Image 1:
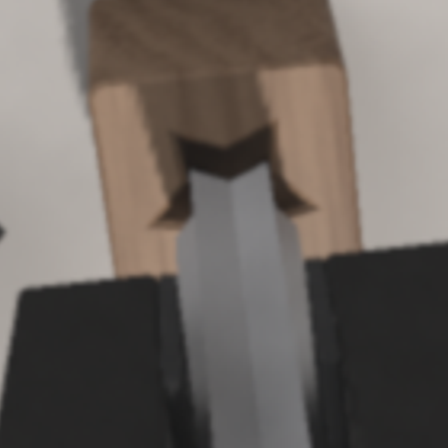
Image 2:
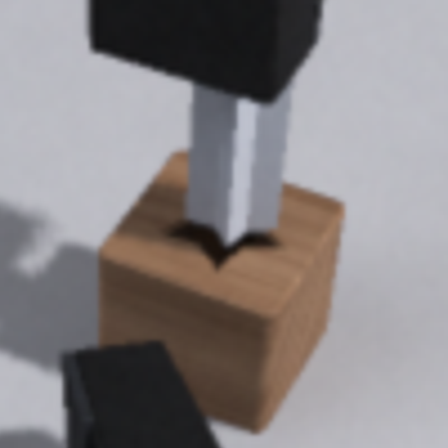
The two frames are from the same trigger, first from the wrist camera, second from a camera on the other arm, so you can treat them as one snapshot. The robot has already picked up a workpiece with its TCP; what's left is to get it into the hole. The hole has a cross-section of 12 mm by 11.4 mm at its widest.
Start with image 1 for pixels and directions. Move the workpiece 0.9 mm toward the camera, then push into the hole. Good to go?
Yes. It's already straight, so go ahead.
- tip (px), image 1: (234, 213)
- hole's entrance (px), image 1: (231, 192)
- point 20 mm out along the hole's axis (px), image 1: (245, 312)
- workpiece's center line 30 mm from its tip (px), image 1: (257, 408)
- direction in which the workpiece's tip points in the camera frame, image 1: [-0.16, -0.50, 0.85]
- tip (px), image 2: (233, 214)
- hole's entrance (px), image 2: (223, 226)
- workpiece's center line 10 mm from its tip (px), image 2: (239, 138)
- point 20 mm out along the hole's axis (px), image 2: (235, 68)
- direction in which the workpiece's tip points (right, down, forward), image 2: [0.00, 0.65, 0.76]
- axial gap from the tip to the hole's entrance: 2.0 mm
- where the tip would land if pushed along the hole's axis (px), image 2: (231, 228)
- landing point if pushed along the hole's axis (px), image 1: (232, 203)
